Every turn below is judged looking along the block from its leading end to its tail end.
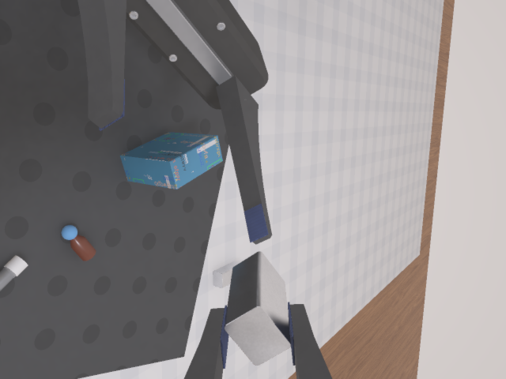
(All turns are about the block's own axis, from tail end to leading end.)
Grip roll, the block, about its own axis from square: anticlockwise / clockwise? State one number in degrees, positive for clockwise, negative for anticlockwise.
31
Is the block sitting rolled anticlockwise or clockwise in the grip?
Clockwise
